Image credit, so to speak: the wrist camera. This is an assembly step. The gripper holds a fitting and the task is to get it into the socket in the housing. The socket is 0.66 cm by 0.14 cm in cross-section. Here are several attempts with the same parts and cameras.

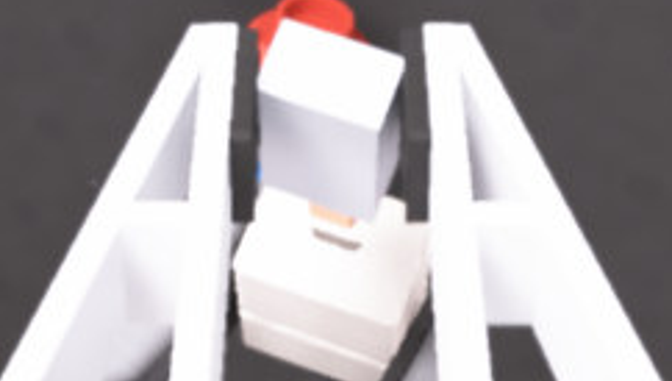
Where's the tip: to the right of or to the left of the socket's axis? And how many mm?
Left, 0.6 mm
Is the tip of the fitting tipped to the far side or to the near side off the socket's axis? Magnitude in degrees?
0 deg
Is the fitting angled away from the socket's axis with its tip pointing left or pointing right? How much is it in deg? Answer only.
0 deg
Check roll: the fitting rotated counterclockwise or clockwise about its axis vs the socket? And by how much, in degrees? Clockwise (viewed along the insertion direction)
0 deg

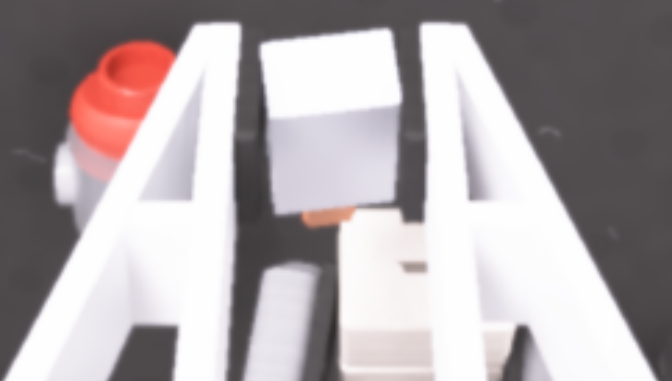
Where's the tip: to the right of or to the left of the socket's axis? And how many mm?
Left, 10.9 mm
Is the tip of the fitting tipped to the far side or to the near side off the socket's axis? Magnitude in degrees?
0 deg
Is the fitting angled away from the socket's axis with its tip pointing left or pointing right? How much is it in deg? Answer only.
0 deg
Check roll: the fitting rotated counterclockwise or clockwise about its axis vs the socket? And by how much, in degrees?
Counterclockwise, 7 deg

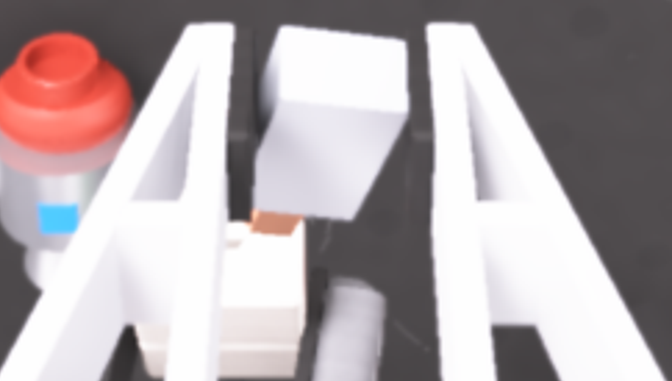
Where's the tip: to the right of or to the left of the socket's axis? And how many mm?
Right, 5.8 mm
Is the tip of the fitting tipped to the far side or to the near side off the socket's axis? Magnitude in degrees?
Near side, 2 deg
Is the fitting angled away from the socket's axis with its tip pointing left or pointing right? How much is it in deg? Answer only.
Left, 14 deg
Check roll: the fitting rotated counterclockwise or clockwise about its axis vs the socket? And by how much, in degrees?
0 deg

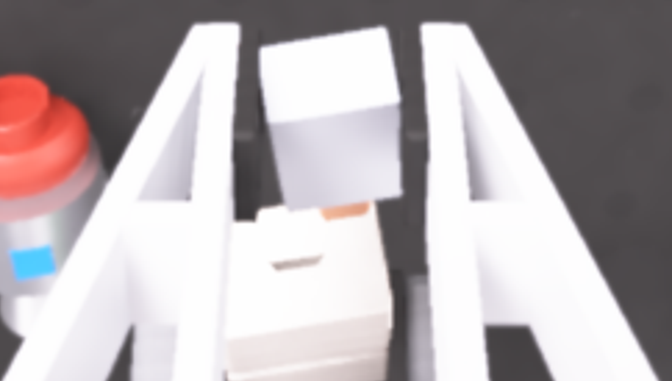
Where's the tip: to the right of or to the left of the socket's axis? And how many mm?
Right, 5.5 mm
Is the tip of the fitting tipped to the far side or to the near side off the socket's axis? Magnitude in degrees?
Far side, 1 deg
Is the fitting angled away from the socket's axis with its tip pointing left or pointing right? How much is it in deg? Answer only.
Right, 2 deg
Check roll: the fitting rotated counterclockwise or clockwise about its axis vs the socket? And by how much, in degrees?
0 deg

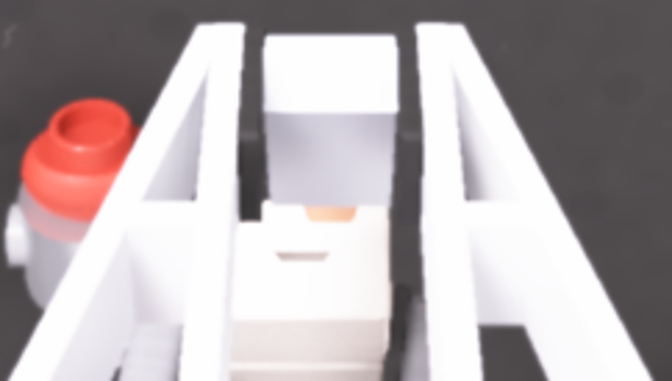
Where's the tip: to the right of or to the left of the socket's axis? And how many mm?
Right, 3.1 mm
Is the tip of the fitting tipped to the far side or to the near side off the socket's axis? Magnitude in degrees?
Far side, 3 deg
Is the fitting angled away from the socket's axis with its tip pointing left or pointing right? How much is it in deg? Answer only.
0 deg
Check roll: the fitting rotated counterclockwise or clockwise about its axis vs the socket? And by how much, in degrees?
0 deg

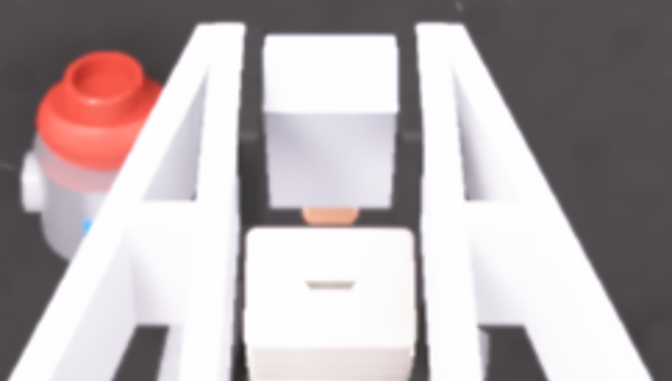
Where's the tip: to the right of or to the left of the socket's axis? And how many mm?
0.0 mm
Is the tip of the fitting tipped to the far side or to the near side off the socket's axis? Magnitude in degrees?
0 deg
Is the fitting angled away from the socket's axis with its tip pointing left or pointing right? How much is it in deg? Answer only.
0 deg
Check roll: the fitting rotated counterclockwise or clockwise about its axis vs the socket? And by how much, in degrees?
0 deg

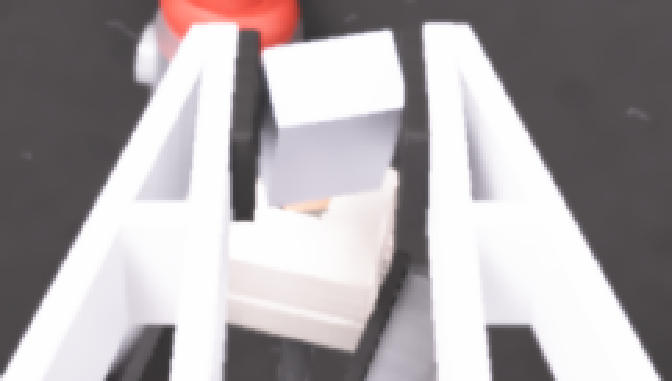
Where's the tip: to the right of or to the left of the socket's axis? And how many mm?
Right, 1.0 mm
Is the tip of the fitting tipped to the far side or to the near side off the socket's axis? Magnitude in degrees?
Far side, 1 deg
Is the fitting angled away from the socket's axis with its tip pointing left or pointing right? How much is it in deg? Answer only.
Left, 5 deg
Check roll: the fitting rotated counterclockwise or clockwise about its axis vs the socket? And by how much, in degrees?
Counterclockwise, 25 deg

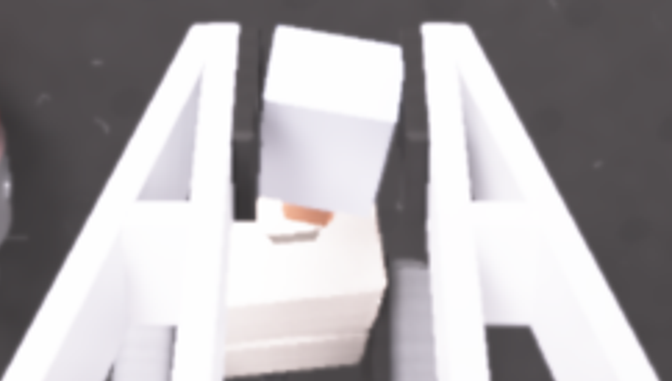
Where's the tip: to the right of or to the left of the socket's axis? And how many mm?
Right, 0.9 mm
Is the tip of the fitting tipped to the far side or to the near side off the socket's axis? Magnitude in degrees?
0 deg
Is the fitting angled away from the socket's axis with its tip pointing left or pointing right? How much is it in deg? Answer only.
0 deg
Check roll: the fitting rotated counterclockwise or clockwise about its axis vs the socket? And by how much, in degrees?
Clockwise, 16 deg
